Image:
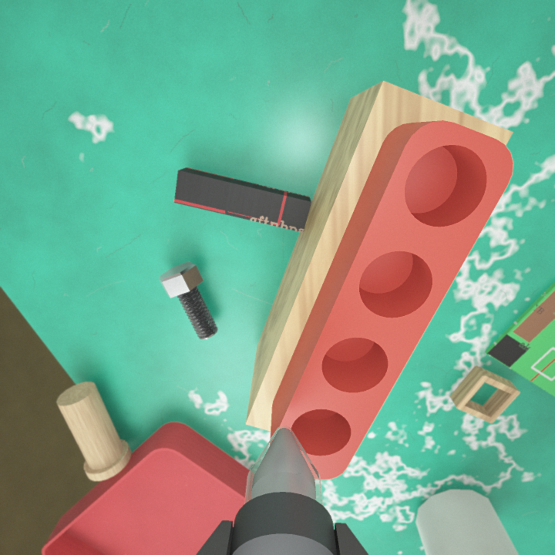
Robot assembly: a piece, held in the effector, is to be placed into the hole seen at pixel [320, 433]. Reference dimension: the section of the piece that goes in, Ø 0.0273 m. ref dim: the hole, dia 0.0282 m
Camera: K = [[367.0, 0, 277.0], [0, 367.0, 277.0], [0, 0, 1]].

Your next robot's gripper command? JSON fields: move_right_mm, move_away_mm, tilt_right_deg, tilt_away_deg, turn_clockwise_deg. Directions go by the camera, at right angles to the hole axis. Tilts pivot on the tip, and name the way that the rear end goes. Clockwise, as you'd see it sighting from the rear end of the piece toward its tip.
{"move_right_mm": 16.4, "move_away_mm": 10.6, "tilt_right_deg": 0, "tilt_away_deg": 0, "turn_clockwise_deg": 0}
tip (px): (284, 431)
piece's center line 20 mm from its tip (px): (283, 471)
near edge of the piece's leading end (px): (283, 425)
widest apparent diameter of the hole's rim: 60 px
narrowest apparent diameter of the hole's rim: 46 px
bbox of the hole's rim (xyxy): [290, 409, 351, 455]
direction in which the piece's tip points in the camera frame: [0.02, -0.37, 0.93]
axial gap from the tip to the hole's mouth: 9.2 mm
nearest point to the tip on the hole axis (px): (322, 448)
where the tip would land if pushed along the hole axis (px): (284, 416)
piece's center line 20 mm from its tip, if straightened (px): (283, 471)
